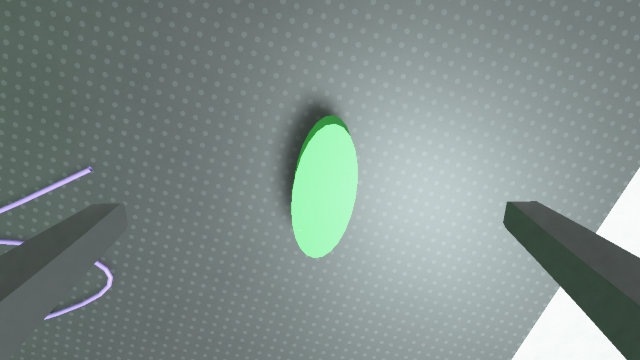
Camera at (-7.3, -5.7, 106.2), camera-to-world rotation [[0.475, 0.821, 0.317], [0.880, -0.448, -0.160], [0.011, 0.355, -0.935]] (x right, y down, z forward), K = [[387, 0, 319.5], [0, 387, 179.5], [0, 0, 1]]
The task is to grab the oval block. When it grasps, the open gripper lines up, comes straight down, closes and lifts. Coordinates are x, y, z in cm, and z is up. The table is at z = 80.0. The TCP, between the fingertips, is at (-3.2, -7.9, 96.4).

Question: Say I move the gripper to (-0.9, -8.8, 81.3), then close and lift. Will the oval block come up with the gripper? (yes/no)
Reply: yes
